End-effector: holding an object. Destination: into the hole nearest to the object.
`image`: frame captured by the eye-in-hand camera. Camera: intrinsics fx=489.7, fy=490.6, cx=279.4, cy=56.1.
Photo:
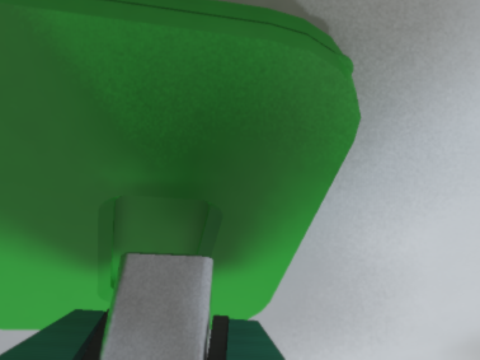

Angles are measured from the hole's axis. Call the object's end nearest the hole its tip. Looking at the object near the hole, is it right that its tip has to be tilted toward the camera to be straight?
No

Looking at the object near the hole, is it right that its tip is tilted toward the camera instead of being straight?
Yes

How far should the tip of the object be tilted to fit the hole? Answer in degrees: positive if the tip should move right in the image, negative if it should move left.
-3°

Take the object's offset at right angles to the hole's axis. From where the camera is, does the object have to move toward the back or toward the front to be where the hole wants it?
back

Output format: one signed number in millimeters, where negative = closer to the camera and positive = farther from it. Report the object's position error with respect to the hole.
-7

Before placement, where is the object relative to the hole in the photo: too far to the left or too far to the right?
It's too far to the right.

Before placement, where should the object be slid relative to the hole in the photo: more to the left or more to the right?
It should be slid more to the left.
